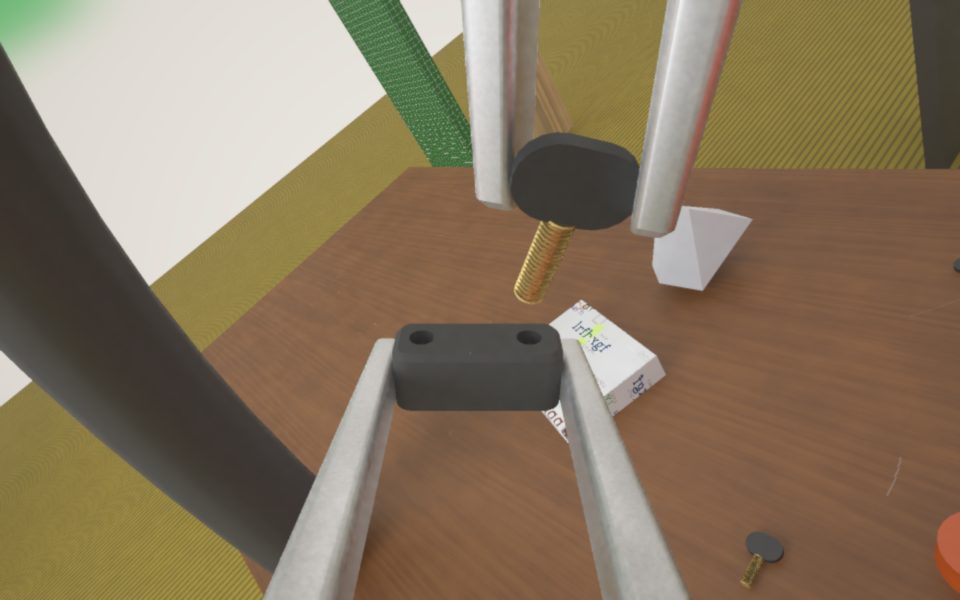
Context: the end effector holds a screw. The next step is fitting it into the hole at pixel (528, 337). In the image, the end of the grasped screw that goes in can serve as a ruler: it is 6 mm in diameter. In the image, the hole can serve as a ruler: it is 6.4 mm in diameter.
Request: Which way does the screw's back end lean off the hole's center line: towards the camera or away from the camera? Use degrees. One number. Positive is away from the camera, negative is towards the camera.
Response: -14
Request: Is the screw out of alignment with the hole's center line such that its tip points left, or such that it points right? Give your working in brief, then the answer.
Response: Tip at (528, 293)
30 mm back along its center line: (586, 158)
If it were straight, that would be at (536, 131)
The difference has a component of 50.1 px right
At about 6.48 px/mm, that's 50.1 / 6.48 = 7.7 mm
Its back end leans asin(7.7 / 30) = 15° that way, so its tip points left
Answer: left
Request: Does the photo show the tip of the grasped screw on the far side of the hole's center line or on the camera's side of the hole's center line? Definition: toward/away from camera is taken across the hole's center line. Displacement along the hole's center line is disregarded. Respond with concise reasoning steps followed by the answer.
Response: Tip at (528, 293), hole at (528, 337)
Gap along the axis ≈ 28.2 mm
Pushed straight in, it lands at (522, 409)
Its miss has a component of 71.7 px towards the camera
Scale that way ≈ 2.67 px/mm
Offset = 71.7 / 2.67 = 26.9 mm
Answer: camera's side
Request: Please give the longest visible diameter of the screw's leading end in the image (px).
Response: 31 px
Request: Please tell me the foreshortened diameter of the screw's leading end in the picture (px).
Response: 21 px
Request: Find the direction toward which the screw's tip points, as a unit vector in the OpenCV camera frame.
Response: [-0.23, 0.68, 0.70]
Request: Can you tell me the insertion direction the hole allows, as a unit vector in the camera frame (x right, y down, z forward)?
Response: [0.00, 0.86, 0.50]
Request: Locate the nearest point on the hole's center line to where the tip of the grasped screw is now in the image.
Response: (534, 233)
